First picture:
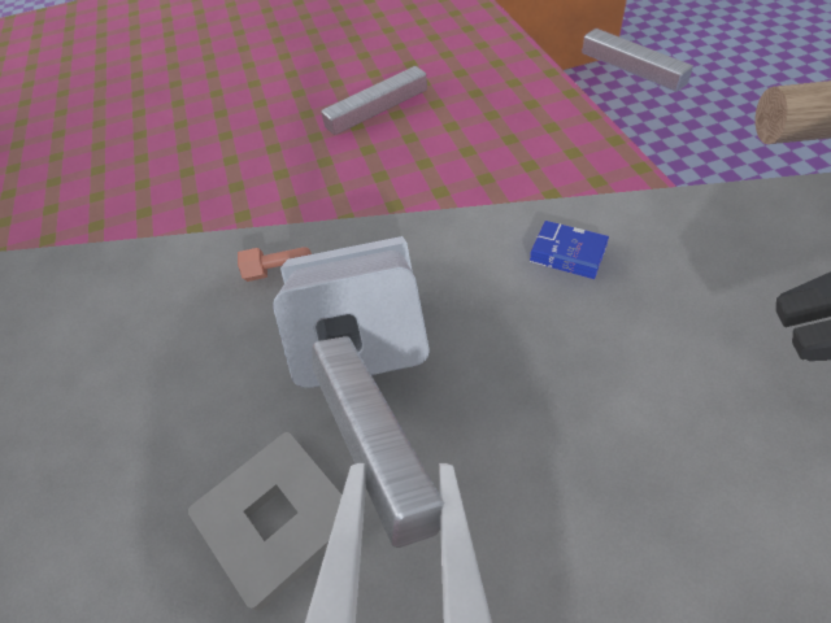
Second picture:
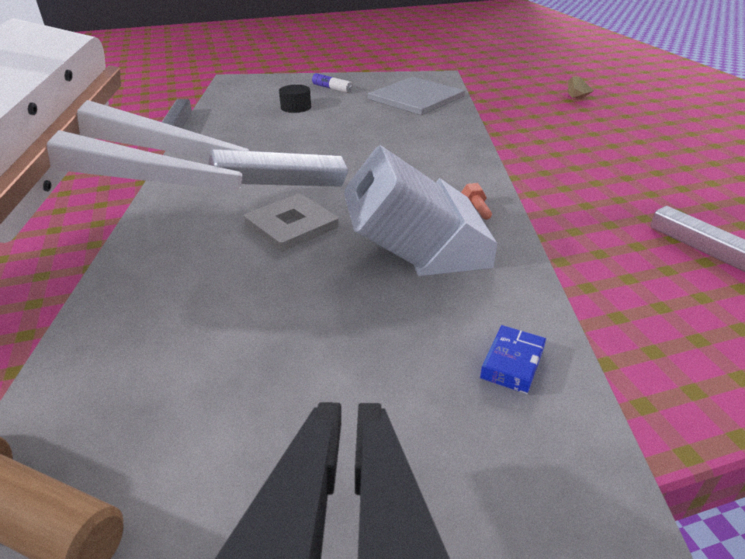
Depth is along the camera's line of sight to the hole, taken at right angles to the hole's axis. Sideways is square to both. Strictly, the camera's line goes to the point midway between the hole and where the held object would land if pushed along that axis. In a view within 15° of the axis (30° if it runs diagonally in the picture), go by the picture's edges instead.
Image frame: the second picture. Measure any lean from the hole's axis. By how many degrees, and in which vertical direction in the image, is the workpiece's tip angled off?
26° up

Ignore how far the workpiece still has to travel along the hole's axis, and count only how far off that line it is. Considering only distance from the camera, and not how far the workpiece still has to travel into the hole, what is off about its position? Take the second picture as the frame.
It is too far from the camera

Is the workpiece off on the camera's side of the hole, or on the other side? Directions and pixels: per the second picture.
the other side

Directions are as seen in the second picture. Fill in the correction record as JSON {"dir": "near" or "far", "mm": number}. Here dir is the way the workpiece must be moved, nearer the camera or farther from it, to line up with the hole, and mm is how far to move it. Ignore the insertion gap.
{"dir": "near", "mm": 2.5}

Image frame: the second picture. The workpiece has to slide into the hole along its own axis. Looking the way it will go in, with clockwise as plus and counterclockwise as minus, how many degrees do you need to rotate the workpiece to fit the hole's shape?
-11°

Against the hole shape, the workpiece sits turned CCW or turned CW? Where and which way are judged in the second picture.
CW
